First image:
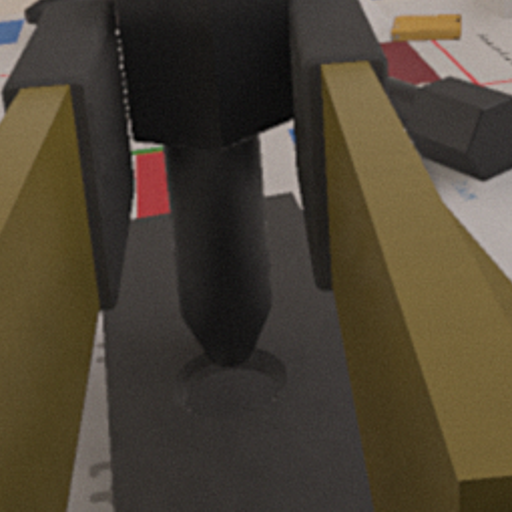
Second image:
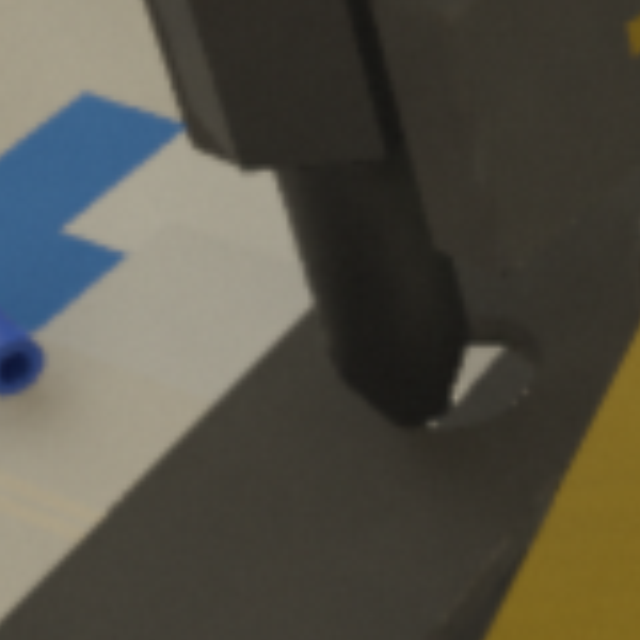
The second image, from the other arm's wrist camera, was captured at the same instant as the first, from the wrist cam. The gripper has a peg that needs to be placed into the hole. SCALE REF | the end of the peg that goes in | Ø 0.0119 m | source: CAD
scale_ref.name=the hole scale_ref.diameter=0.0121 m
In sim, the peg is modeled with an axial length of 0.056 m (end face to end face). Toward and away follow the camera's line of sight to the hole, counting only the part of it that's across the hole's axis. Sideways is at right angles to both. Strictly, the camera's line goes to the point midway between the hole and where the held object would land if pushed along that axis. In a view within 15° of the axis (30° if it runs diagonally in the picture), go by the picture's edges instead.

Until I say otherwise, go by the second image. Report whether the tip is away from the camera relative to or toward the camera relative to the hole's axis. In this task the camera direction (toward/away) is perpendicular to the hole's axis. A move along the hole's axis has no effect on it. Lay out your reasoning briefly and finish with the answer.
The second image: tip at (418, 405), hole at (462, 370)
The first image: tip at (230, 352), hole at (230, 380)
Let g be the gap along the axis, d the offset away from the second image's camera, and s the offset to the right in the second image
s ≈ -4.5 mm
In the second image it looks -1.9 mm out along the axis: 0.74 g + 0.67 d + 0.01 s = -1.9
In the first image it looks 3.3 mm out along the axis: 0.82 g - 0.37 d - 0.45 s = 3.3
Solving: g = 0.2 mm, d = -3.0 mm
Answer: Toward

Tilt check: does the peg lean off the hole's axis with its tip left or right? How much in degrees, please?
Left, 1°

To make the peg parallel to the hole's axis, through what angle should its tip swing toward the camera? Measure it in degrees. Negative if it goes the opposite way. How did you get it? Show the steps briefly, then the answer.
If it were straight, the peg would be seen about 48° from end-on
It's seen about 50° from end-on
Its upper end leans 50 - 48 = 2° away from the camera, so its tip points toward the camera
Answer: -2
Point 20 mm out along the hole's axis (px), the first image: (213, 236)
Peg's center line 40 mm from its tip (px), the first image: (204, 65)
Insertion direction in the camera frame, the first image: [0.08, 0.95, 0.29]
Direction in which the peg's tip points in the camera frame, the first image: [0.06, 0.95, 0.32]
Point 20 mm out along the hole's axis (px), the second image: (415, 202)
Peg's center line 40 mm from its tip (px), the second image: (314, 33)
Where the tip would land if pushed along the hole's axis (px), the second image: (418, 407)
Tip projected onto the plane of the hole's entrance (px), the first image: (230, 354)
